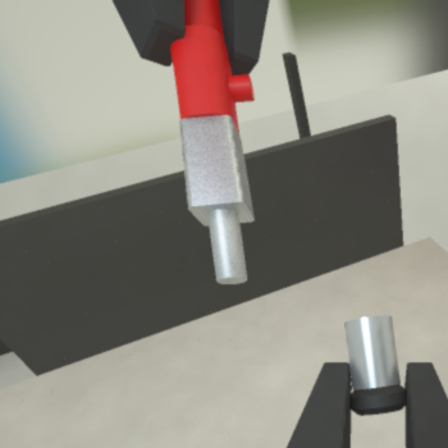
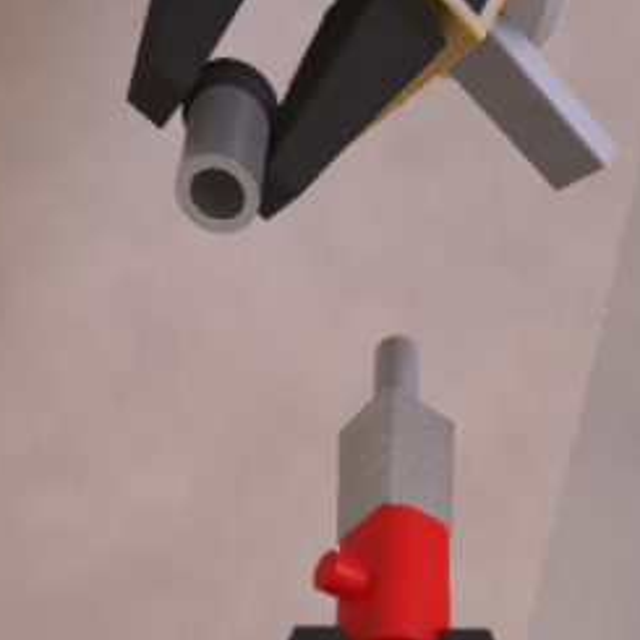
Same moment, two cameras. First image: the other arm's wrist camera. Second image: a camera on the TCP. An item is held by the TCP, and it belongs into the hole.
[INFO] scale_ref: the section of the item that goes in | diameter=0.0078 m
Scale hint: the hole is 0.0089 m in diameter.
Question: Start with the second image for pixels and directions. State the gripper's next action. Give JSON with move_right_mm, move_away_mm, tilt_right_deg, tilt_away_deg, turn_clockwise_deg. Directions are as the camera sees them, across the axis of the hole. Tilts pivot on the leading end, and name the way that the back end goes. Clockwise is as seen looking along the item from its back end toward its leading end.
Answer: {"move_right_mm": -31.9, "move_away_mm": -14.2, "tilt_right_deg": 0, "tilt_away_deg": 0, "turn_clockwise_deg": 0}
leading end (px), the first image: (232, 281)
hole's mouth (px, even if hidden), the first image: (368, 320)
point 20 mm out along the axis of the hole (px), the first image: (358, 248)
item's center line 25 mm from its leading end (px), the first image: (219, 187)
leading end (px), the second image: (397, 352)
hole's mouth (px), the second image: (217, 195)
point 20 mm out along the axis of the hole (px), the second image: (203, 278)
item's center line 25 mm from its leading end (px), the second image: (395, 464)
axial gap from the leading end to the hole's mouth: 14 mm
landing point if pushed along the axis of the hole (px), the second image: (398, 295)
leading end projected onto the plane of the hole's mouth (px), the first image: (239, 334)
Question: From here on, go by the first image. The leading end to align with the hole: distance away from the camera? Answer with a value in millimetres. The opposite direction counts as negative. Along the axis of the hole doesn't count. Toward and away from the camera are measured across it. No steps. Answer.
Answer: 0
